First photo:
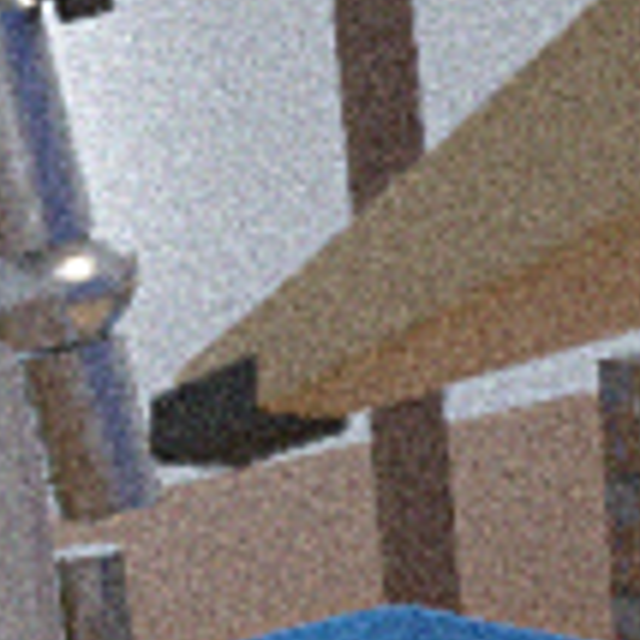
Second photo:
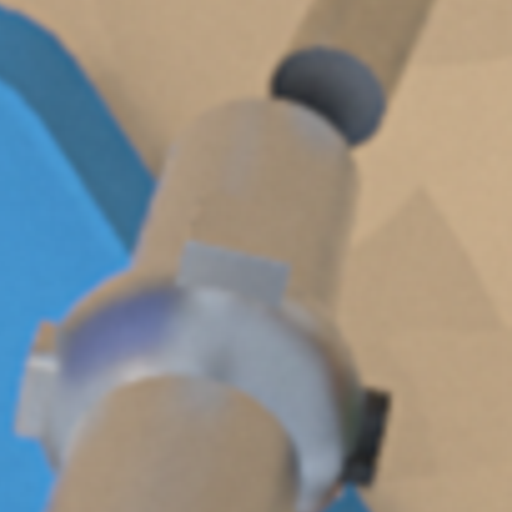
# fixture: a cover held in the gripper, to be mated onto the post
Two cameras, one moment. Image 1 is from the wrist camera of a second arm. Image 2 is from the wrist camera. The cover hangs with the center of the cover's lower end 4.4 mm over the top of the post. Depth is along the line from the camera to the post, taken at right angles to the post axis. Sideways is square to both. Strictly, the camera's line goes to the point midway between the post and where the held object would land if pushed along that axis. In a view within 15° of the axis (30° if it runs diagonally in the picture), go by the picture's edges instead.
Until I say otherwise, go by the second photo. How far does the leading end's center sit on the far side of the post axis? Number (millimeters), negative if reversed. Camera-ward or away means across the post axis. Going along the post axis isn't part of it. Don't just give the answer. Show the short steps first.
The second photo: leading end at (263, 181), post at (326, 99)
The first photo: leading end at (111, 507), post at (88, 550)
Let g be the gap along the axis, d the offset away from the second photo's camera, and s the offset to the right in the second photo
s ≈ -1.4 mm
In the second photo it looks 7.4 mm out along the axis: 0.54 g + 0.84 d + 0.01 s = 7.4
In the first photo it looks 5.2 mm out along the axis: 0.98 g + 0.17 d + 0.07 s = 5.2
Solving: g = 4.4 mm, d = 6.0 mm
=> 6.0
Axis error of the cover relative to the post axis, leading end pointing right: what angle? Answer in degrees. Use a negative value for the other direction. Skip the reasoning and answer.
-6
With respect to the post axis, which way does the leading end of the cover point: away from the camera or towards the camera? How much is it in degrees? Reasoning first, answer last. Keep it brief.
Leading end at (263, 181)
30 mm back along its center line: (198, 422)
If it were straight, that would be at (135, 434)
The difference has a component of 34.4 px towards the camera
At about 12.48 px/mm, that's 34.4 / 12.48 = 2.8 mm
Its rear end leans asin(2.8 / 30) = 5° that way, so its leading end points away from the camera
=> away, 5 degrees
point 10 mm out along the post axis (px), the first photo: (79, 473)
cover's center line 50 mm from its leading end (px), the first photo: (12, 124)
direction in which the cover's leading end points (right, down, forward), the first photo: [0.24, 0.92, 0.31]
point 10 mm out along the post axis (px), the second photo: (292, 169)
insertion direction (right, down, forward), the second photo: [0.13, -0.47, 0.87]
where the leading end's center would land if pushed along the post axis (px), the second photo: (279, 151)
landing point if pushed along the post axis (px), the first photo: (115, 540)
